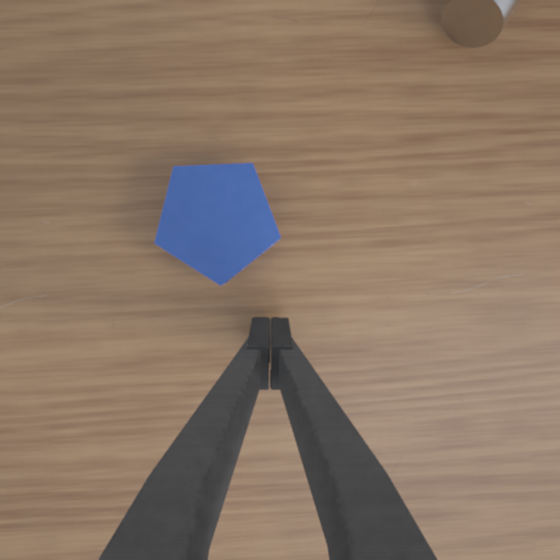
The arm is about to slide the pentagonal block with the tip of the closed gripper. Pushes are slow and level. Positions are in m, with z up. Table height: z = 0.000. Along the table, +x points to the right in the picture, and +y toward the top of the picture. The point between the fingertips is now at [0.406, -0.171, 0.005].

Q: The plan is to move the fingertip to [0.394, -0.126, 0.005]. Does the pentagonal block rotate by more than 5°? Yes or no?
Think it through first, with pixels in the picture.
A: The push goes from [270, 335] to [241, 222].
In the picture, it goes mostly up.
The center of mass is at [219, 221].
The push's line passes right of the center of mass.
Pushing up, right of the center of mass, turns it counterclockwise.
Answer: Yes
